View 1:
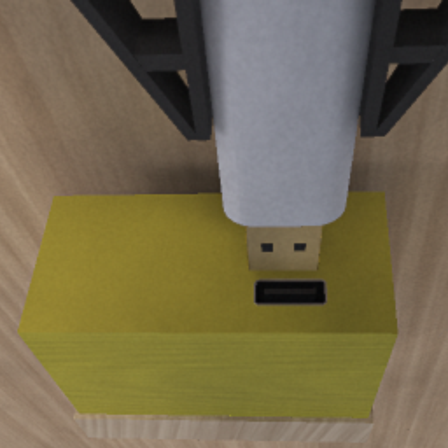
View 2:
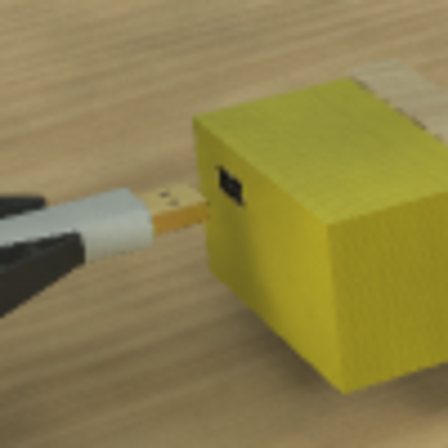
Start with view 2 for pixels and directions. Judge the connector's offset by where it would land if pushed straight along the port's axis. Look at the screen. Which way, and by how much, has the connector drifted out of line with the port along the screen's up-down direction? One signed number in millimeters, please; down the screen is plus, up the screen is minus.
+1 mm

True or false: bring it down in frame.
False

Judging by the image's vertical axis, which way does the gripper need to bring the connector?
Up

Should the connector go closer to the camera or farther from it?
Farther

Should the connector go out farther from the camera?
Yes
